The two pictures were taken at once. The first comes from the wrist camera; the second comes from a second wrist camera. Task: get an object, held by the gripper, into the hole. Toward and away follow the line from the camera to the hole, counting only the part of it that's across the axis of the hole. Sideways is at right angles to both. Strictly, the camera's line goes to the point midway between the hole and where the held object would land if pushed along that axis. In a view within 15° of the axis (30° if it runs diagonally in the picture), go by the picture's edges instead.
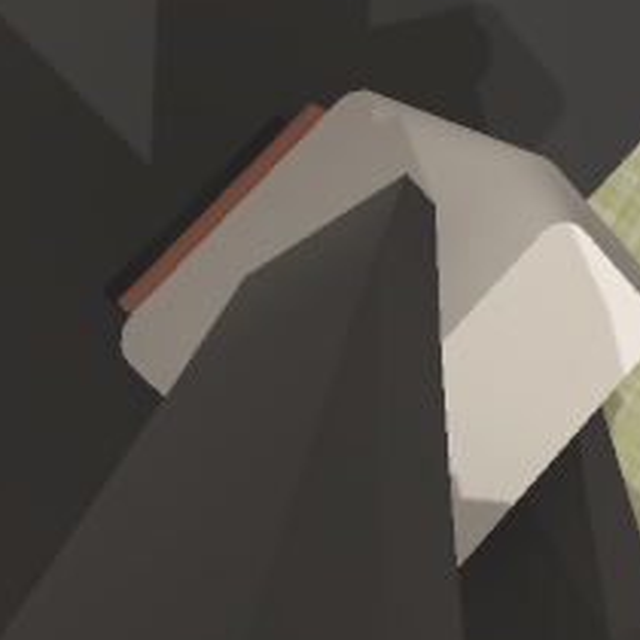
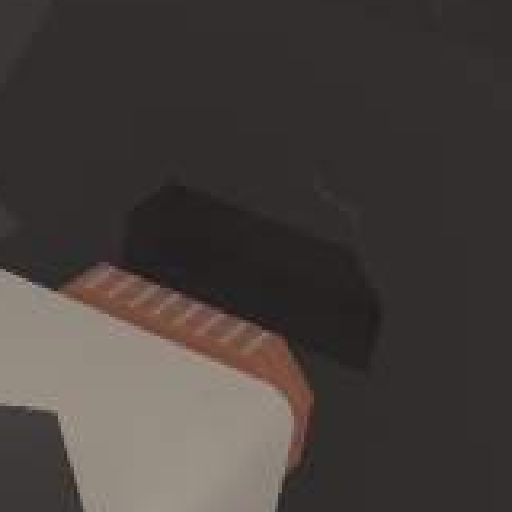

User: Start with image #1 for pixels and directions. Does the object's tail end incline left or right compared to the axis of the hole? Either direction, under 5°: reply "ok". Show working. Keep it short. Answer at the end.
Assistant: Tip at (251, 238)
30 mm back along its center line: (422, 347)
If it were straight, that would be at (415, 348)
The difference has a component of 6.8 px right
At about 15.73 px/mm, that's 6.8 / 15.73 = 0.4 mm
Its tail end leans asin(0.4 / 30) = 1° that way, so its tip points left
Answer: ok
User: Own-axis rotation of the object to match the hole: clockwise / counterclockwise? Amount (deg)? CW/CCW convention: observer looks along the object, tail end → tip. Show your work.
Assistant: Across its tip, its midline runs from (155, 338) to (345, 141)
Matched to the hole, that would run from (155, 338) to (345, 141)
So it's rolled about 0°
Answer: 0°
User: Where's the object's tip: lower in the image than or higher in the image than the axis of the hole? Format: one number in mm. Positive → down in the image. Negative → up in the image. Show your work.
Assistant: Tip at (251, 238), hole at (233, 233)
Gap along the axis ≈ 9.2 mm
Pushed straight in, it lands at (213, 212)
Its miss has a component of 23.5 px up in the image
Scale that way ≈ 12.67 px/mm
Offset = 23.5 / 12.67 = 1.9 mm
Answer: -1.9
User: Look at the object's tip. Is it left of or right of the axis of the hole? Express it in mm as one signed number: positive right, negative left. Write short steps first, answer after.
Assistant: Tip at (251, 238), hole at (233, 233)
Gap along the axis ≈ 9.2 mm
Pushed straight in, it lands at (213, 212)
Its miss has a component of 19.5 px left
Scale that way ≈ 12.55 px/mm
Offset = 19.5 / 12.55 = 1.6 mm
Answer: -1.6
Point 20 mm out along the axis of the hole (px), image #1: (324, 296)
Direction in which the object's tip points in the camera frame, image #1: [-0.46, -0.12, 0.88]
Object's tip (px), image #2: (182, 350)
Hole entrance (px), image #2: (250, 269)
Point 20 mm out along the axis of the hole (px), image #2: (109, 387)
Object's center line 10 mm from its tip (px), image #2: (108, 411)
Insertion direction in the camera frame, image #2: [0.53, -0.35, 0.77]
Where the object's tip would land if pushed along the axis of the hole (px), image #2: (243, 298)
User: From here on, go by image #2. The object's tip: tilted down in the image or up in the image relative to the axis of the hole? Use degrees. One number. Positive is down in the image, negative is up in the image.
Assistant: +1
